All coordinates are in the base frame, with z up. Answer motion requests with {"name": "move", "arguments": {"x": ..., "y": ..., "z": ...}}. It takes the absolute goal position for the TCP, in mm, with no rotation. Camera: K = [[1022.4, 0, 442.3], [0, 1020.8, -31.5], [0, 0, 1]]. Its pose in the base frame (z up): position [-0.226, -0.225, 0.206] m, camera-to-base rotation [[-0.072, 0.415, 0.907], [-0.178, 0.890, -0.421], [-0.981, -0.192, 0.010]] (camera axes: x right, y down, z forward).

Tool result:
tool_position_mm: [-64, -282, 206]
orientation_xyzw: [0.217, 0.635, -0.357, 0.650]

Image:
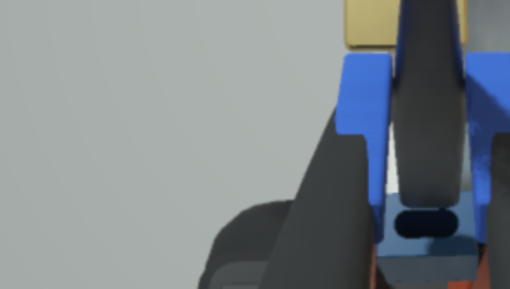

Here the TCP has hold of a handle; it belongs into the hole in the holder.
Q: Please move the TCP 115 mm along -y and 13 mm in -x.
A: {"name": "move", "arguments": {"x": -77, "y": -397, "z": 206}}
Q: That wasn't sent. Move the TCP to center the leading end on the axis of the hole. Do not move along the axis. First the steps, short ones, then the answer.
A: Now at [-64, -282, 206]
Move by [0, 2, 1]
x: -64 + 0 = -64
y: -282 + 2 = -280
z: 206 + 1 = 207
Answer: {"name": "move", "arguments": {"x": -64, "y": -280, "z": 207}}
